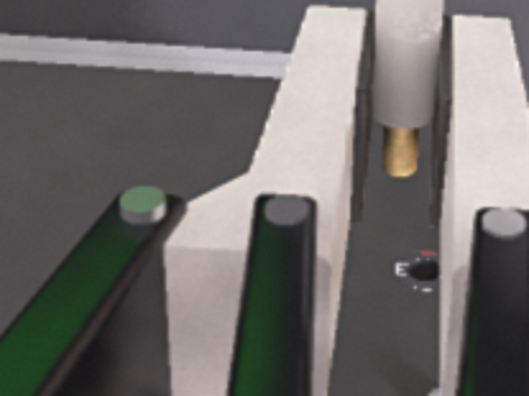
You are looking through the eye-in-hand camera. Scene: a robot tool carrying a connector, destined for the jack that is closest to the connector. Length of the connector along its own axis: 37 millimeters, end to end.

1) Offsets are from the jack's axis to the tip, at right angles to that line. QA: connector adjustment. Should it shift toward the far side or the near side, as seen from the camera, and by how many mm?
Far side, 10 mm
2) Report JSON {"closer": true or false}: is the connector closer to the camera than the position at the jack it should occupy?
{"closer": true}
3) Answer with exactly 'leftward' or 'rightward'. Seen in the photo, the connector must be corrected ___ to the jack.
rightward
